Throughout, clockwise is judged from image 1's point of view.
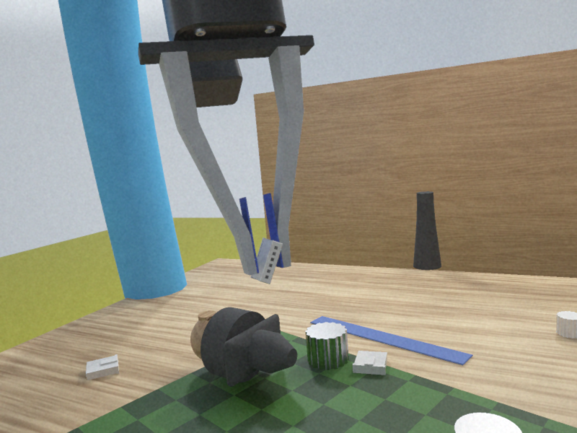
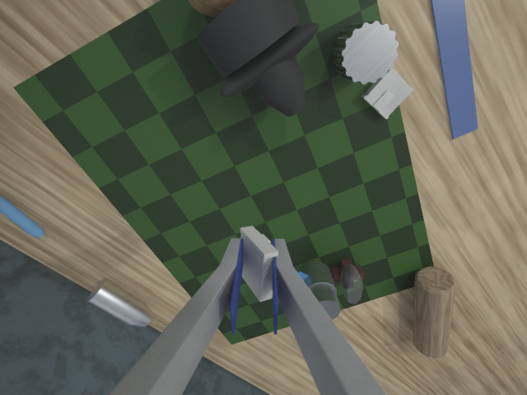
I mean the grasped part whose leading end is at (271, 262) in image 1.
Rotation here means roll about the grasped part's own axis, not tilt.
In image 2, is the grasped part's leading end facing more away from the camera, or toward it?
away

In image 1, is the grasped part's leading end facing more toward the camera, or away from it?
toward

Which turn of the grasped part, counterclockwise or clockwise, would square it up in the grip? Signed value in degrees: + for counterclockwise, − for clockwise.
+28
